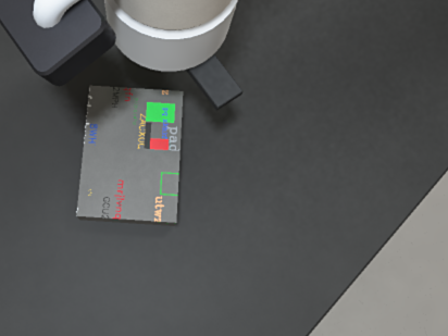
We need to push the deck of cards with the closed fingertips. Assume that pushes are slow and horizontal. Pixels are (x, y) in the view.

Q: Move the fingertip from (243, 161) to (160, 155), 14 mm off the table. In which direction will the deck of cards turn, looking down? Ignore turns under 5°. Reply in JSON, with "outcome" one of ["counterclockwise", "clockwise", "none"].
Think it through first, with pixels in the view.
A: In the view, it goes mostly left.
The center of mass is at (131, 155).
The push's line passes through the center of mass.
Pushing left, through the center of mass, slides it with almost no turn.
Answer: {"outcome": "none"}
